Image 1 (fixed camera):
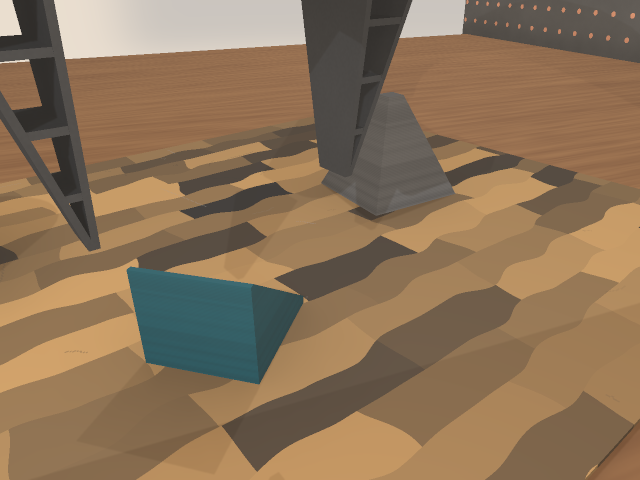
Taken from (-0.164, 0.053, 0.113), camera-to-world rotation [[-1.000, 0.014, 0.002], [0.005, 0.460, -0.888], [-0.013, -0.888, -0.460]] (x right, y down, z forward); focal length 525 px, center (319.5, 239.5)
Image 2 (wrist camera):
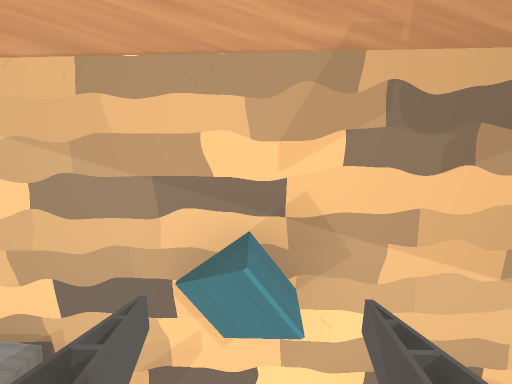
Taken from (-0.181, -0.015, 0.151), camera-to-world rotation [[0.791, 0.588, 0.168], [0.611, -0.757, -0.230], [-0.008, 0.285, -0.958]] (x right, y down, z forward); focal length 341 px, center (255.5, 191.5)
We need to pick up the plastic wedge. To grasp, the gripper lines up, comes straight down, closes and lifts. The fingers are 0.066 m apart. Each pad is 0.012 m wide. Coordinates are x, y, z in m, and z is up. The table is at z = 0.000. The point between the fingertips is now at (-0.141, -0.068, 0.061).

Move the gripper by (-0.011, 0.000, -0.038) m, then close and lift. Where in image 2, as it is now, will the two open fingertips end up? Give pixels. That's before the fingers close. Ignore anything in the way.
(154, 239) and (315, 242)

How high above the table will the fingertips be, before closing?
0.023 m

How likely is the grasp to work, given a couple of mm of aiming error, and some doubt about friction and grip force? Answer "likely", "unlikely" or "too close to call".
unlikely

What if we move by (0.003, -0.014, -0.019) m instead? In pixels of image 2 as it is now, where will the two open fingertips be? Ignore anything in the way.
(151, 309) and (329, 312)
